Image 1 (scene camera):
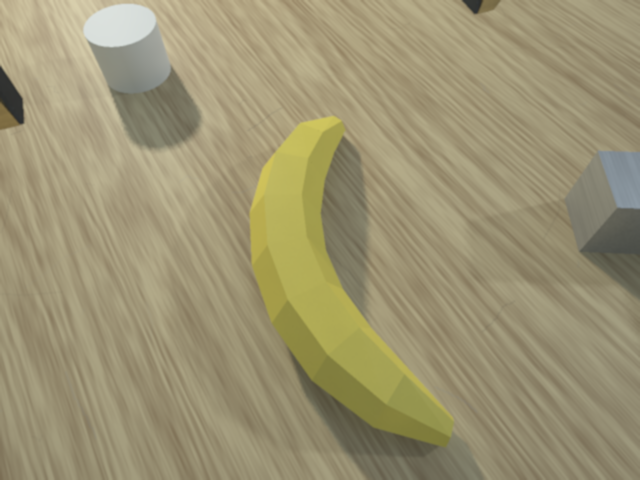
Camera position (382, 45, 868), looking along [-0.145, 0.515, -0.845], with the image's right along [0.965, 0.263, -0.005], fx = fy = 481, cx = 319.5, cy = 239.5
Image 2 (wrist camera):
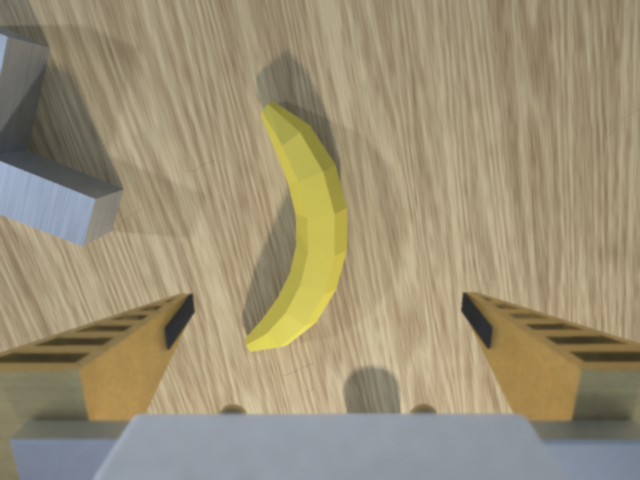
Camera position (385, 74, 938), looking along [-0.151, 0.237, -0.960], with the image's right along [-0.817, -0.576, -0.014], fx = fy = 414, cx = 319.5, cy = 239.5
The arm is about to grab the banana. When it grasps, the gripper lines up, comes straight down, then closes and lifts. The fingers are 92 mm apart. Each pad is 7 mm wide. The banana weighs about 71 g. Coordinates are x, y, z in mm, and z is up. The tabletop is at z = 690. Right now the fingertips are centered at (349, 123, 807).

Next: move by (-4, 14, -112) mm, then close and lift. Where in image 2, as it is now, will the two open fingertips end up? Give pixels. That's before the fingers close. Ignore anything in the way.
(243, 245) and (393, 244)

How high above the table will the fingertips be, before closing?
5 mm

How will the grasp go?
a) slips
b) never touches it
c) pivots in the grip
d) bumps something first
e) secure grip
e

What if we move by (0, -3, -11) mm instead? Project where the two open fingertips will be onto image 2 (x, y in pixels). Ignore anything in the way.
(208, 283) and (458, 281)

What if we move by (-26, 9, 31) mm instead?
(223, 420) and (546, 421)
